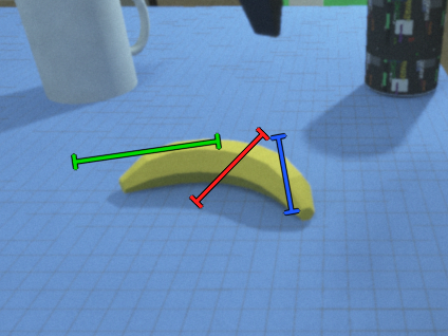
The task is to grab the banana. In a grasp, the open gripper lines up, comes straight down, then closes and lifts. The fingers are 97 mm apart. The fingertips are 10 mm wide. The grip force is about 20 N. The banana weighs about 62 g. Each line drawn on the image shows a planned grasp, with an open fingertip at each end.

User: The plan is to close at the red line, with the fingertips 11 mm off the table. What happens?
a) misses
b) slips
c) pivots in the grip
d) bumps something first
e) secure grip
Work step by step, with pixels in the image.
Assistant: Open fingertips: (196, 201) and (262, 133)
Way in: clear.
The fingers overlap it by 16 mm from their tips.
Width at the pads: 30 mm
Once gripped, the pads press on it about 5° from head-on.
Weight: about 62 g
Center of mass: (226, 169), 8 mm horizontally from the middle of where it's gripped
The pads can hold that.
Answer: e
